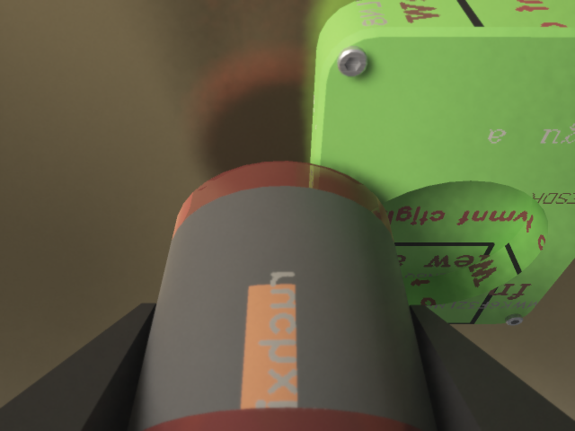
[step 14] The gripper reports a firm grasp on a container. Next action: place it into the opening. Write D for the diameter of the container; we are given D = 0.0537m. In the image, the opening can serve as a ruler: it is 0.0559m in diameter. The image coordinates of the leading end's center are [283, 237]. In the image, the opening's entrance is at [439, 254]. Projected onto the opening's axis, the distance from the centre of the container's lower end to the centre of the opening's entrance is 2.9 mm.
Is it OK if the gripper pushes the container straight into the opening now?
No. Move the container 0.040 m right and 0.021 m to the far side. Then guide it straight in.
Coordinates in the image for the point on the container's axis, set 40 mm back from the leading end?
[282, 394]
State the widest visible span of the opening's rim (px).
211 px
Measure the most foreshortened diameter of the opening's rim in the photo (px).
118 px
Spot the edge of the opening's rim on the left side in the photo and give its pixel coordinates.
[340, 267]
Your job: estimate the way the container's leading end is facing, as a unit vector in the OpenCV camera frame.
[-0.01, -0.73, 0.69]
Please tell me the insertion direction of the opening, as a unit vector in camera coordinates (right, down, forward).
[0.00, -0.74, 0.68]
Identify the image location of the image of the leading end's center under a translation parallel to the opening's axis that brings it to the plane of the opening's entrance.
[283, 228]
